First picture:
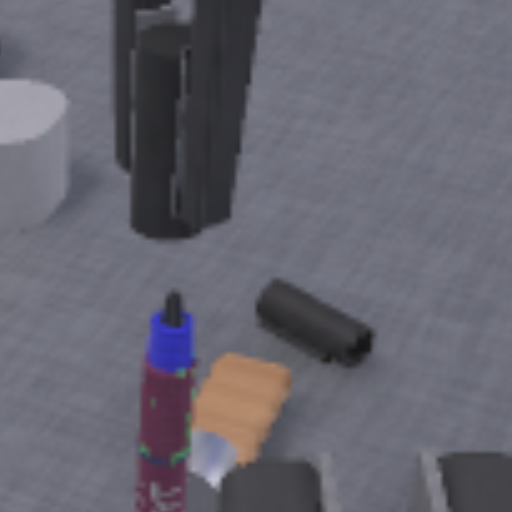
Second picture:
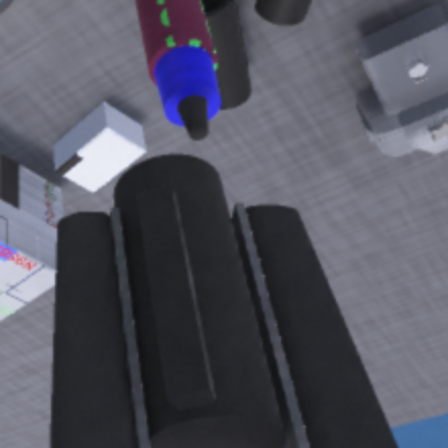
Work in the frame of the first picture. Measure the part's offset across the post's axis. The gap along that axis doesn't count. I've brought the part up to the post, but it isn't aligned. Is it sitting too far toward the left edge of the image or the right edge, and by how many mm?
The left edge, 2 mm

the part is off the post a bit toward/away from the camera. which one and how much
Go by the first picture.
away, 6 mm
